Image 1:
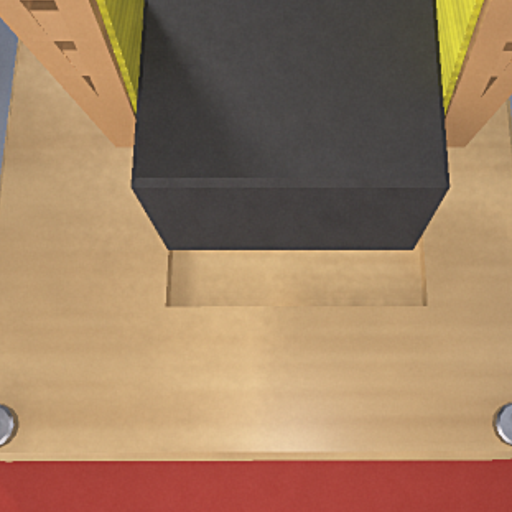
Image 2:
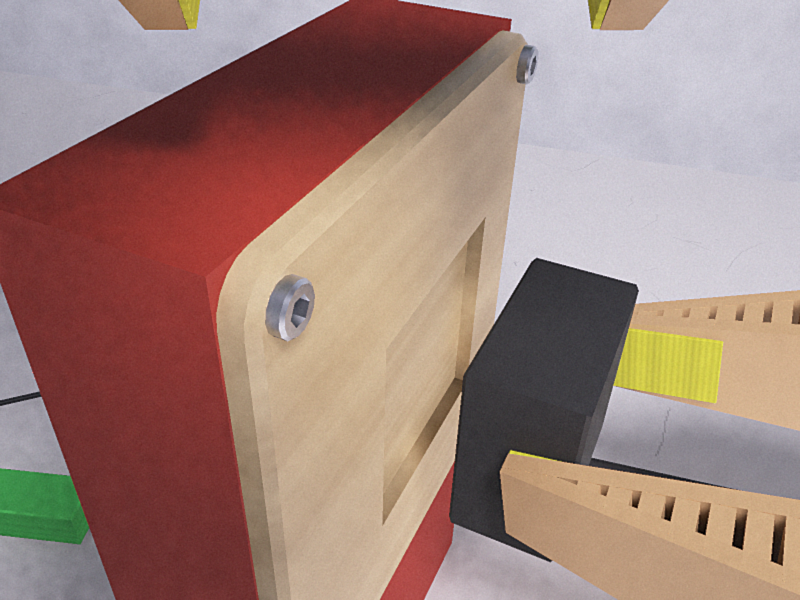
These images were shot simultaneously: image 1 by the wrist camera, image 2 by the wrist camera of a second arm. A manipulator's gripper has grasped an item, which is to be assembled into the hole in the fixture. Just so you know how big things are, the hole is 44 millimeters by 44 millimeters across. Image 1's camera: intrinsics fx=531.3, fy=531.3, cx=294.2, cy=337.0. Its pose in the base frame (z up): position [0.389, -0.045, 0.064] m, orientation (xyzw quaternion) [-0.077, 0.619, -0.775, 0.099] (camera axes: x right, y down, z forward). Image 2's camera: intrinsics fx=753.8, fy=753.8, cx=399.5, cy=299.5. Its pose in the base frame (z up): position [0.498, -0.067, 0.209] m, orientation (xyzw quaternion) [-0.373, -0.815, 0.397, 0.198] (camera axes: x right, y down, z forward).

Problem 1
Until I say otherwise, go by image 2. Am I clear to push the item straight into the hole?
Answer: Yes. It's lined up and straight, so guide it straight in.

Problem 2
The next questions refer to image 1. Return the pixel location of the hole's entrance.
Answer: (296, 186)

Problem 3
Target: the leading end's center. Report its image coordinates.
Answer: (290, 143)

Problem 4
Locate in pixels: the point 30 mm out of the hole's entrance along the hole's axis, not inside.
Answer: (298, 64)

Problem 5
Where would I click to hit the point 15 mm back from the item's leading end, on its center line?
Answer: (290, 76)

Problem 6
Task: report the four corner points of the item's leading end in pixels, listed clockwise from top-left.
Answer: (184, 48), (396, 48), (407, 247), (174, 247)

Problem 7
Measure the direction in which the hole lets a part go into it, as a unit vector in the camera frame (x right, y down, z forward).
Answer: [-0.01, 0.22, 0.98]

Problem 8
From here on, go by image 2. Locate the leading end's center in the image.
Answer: (490, 386)

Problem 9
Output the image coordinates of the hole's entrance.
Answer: (434, 368)

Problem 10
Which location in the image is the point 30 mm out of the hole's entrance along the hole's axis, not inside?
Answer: (589, 420)

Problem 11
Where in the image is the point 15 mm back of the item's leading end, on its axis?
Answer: (570, 413)

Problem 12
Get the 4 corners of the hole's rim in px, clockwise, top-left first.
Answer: (485, 216), (467, 381), (382, 526), (386, 349)

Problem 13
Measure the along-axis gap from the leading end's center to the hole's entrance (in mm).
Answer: 11.6

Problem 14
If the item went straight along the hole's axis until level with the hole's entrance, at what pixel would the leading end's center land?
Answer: (433, 367)

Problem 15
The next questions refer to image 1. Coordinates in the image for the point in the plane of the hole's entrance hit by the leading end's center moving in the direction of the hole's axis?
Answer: (290, 180)

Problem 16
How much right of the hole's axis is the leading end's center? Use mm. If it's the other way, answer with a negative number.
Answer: -1.0

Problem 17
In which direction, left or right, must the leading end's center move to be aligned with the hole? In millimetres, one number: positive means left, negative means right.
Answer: -1.0
